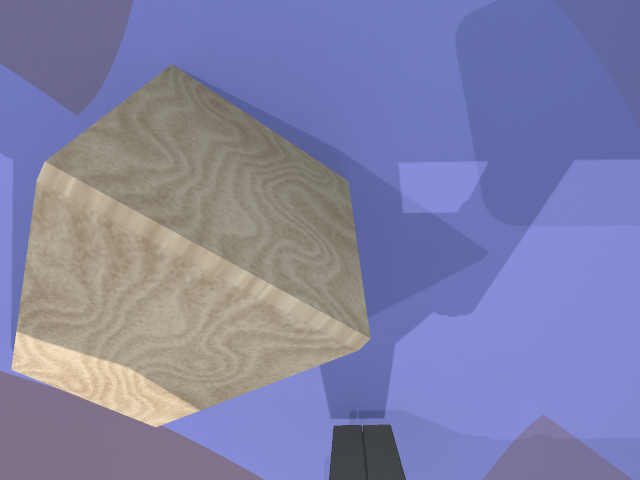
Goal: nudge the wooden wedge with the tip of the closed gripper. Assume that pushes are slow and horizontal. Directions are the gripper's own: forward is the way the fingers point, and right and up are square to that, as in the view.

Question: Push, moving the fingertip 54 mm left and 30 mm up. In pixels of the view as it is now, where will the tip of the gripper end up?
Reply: (97, 354)

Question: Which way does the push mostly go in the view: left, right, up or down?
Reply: left

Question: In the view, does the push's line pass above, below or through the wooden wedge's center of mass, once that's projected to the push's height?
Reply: Below it

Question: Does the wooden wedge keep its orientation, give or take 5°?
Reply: No
